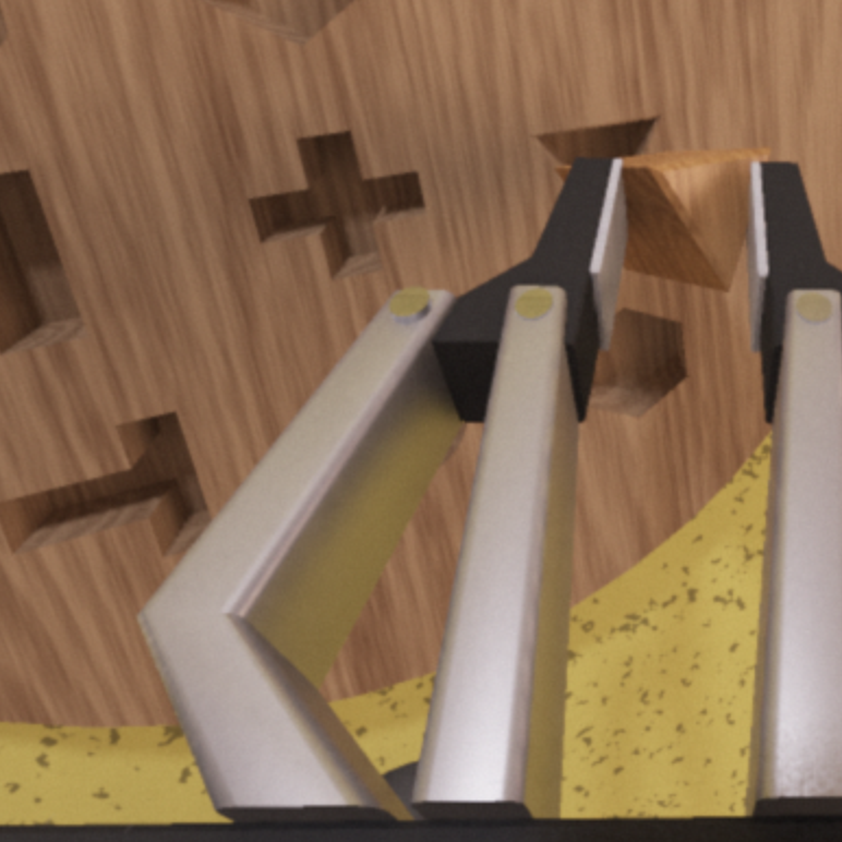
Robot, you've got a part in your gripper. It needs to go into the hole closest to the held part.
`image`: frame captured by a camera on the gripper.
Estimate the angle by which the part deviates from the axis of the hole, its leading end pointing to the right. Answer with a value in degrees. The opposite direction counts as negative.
-26
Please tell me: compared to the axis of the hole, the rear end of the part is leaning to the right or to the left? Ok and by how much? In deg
Right, 26°
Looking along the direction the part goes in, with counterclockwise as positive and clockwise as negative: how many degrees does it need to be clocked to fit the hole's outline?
6°
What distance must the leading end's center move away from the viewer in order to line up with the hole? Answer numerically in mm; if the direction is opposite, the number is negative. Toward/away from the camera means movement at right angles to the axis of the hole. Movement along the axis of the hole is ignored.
-3
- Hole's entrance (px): (602,161)
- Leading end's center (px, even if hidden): (614,196)
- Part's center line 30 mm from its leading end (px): (702,200)
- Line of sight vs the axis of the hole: 17°
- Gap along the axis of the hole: 16 mm
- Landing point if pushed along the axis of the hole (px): (605,174)
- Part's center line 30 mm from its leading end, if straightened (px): (639,252)
